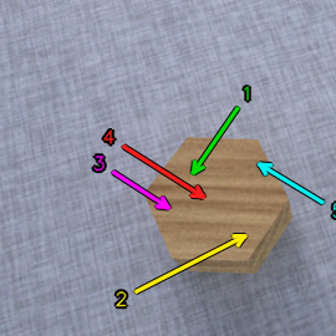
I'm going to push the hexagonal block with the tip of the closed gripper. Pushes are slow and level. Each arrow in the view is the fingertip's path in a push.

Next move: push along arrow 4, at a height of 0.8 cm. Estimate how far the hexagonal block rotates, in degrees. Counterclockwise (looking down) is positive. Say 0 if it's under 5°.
0
